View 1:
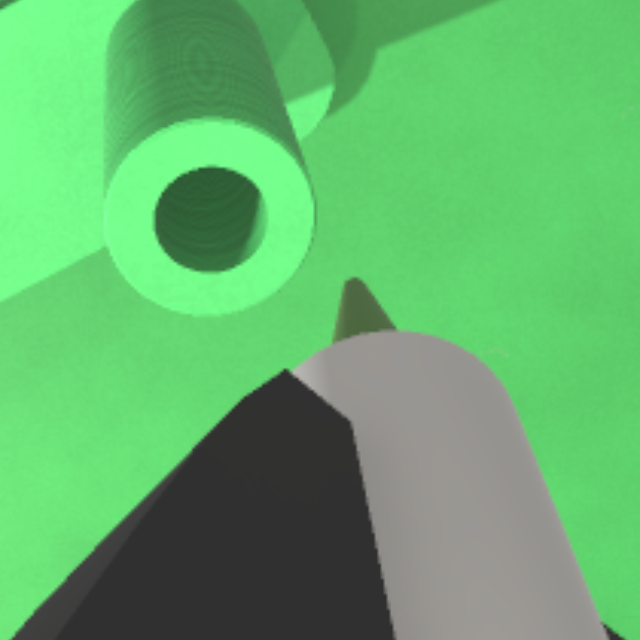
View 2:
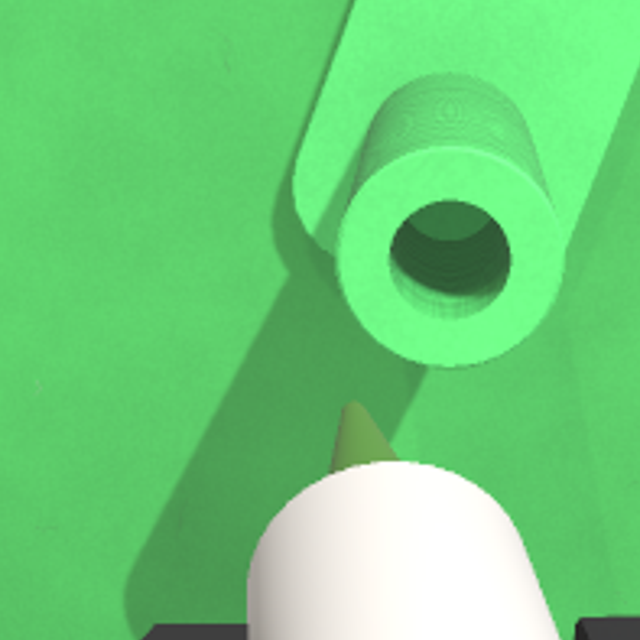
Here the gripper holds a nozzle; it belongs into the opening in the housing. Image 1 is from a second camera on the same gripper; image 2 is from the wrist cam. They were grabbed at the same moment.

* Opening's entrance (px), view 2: (449, 260)
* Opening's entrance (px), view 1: (211, 220)
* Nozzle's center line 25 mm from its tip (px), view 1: (374, 386)
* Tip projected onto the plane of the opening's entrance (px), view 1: (325, 205)
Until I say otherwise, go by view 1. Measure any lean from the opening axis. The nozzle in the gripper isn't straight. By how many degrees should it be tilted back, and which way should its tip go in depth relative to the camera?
6.2°, tip toward the camera
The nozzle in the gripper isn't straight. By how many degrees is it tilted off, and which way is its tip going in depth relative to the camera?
6.2°, tip away from the camera
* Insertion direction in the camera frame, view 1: [-0.08, -0.27, 0.96]
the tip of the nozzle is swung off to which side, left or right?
right
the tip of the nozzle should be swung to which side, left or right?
left
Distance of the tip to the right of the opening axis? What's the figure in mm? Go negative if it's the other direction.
+12.7
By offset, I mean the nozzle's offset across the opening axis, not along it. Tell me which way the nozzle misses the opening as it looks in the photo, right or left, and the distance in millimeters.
Right, 12.7 millimeters
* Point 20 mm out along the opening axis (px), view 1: (223, 295)
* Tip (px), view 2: (353, 413)
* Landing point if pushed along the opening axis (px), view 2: (365, 346)
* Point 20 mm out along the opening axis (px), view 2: (450, 310)
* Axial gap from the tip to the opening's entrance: 22.6 mm
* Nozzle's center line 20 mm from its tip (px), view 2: (369, 494)
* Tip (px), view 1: (354, 289)
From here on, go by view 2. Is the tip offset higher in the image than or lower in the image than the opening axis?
Lower
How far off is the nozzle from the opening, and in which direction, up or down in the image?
9.5 mm down
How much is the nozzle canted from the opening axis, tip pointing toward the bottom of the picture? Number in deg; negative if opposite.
-1.0
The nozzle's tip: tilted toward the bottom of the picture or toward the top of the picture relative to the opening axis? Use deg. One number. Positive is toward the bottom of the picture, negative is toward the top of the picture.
-1.0
